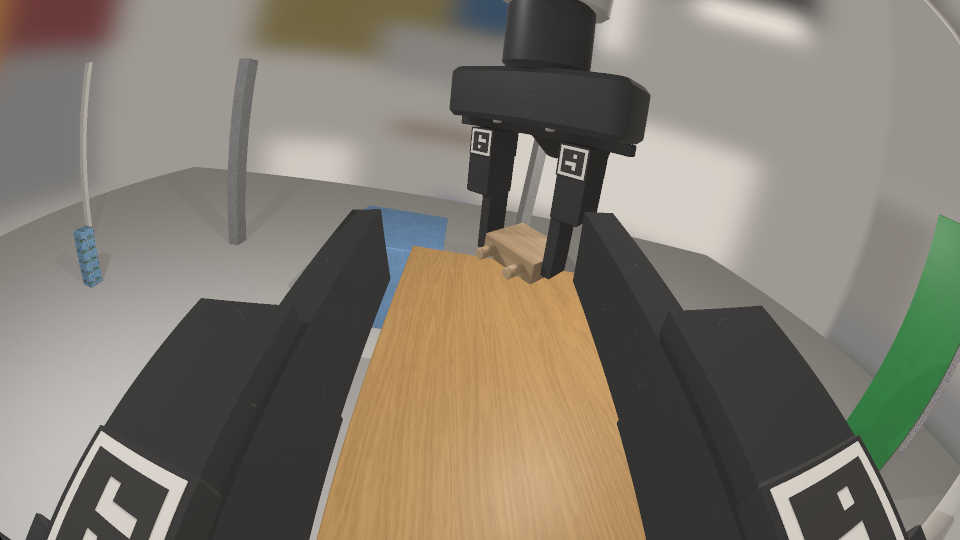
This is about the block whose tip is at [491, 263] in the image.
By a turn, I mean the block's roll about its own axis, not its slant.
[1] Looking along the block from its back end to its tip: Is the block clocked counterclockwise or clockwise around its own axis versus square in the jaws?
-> counterclockwise

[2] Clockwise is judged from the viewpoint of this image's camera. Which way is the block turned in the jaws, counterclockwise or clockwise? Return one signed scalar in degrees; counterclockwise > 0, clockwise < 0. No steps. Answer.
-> -6
